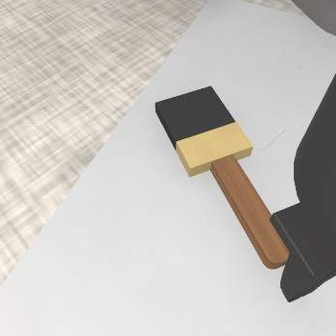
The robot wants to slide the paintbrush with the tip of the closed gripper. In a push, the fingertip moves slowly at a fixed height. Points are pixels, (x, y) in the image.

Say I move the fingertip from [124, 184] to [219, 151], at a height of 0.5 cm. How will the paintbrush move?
It slides along with almost no turn.
